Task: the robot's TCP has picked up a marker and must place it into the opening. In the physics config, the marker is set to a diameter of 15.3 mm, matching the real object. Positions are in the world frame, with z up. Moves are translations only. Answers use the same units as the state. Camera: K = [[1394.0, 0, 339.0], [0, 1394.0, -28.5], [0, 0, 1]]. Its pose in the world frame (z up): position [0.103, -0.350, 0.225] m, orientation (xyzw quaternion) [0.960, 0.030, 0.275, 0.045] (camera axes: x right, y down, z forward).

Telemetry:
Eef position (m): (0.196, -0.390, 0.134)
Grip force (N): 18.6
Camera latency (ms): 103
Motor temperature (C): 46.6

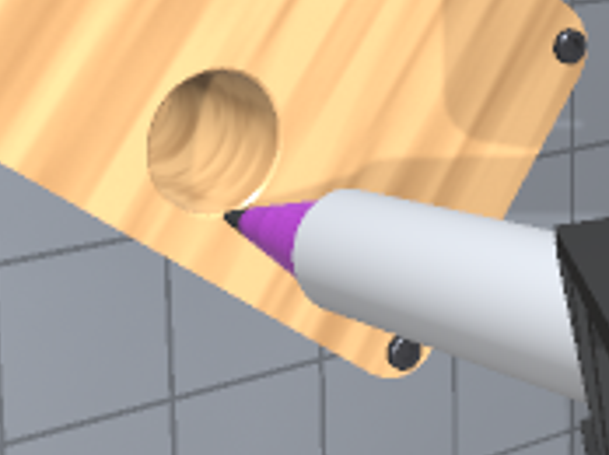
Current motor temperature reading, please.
46.6 C

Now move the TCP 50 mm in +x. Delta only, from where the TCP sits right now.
(0.050, 0.000, 0.000)

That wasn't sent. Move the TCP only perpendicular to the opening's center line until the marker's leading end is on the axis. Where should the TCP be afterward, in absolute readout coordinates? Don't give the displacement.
(0.194, -0.380, 0.134)
